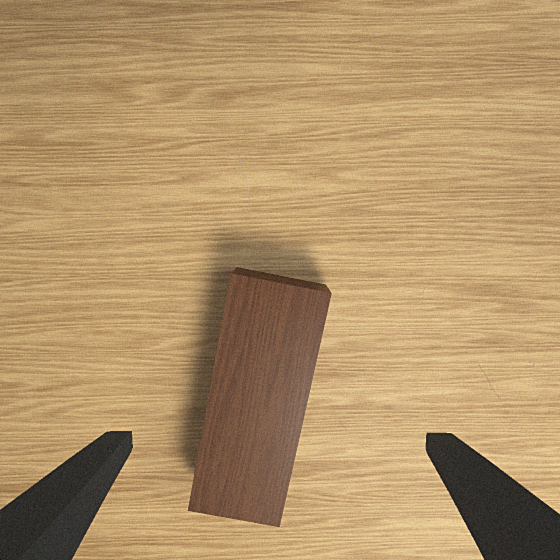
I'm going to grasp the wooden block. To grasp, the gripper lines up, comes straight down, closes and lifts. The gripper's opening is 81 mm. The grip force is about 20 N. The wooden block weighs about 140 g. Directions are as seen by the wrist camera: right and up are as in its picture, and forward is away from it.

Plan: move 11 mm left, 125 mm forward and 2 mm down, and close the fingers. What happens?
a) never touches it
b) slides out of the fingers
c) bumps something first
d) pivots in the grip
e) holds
e

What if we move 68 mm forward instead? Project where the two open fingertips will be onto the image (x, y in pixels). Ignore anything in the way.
(188, 378) and (369, 379)

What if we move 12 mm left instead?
(89, 439) and (382, 440)

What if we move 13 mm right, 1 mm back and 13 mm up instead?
(176, 393) and (474, 394)

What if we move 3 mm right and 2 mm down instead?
(144, 447) and (438, 448)

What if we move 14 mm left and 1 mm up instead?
(81, 435) and (374, 436)

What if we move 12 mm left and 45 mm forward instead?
(143, 392) and (351, 393)
